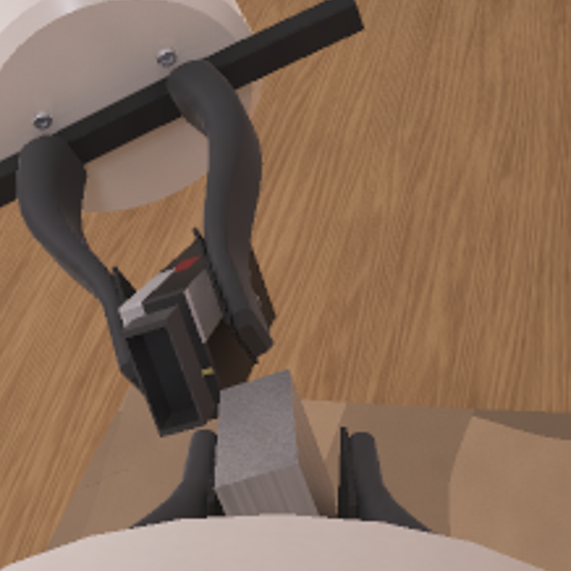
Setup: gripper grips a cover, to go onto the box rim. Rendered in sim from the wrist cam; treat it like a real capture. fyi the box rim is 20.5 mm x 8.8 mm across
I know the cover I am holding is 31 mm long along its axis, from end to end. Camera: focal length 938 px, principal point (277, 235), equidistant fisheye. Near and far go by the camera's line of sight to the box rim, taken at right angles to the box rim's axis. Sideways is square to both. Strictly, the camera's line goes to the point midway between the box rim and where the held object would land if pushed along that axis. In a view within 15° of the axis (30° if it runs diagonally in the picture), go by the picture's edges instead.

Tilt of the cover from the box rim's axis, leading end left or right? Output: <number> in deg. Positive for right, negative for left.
-10
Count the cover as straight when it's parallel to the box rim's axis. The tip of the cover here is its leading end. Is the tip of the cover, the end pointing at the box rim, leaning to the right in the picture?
No
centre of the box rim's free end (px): (163, 379)
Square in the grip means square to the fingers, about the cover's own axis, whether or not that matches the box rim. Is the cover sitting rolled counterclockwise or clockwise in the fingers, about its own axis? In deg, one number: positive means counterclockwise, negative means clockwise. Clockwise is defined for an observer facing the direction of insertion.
+20
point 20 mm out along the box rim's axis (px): (134, 418)
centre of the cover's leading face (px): (277, 438)
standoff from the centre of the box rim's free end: 4.9 mm
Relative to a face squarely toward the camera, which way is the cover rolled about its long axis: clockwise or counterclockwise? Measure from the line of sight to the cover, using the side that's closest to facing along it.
counterclockwise
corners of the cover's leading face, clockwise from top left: (220, 390), (288, 367), (332, 483), (267, 503)
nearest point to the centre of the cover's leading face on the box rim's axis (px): (156, 388)
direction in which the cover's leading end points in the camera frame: [-0.03, -0.28, 0.96]
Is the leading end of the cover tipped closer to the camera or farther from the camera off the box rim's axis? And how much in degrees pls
closer, 3°
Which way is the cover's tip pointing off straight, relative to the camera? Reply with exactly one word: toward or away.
toward
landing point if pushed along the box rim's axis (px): (280, 428)
